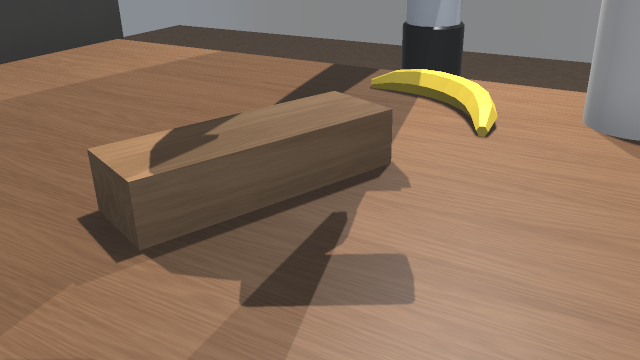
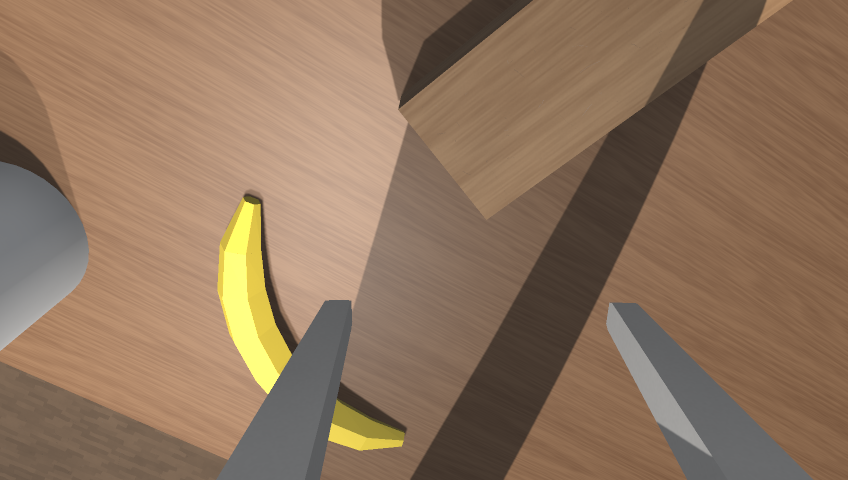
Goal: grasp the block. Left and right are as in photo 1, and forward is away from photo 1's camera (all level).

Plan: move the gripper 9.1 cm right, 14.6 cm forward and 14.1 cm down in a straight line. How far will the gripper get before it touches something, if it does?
All the way
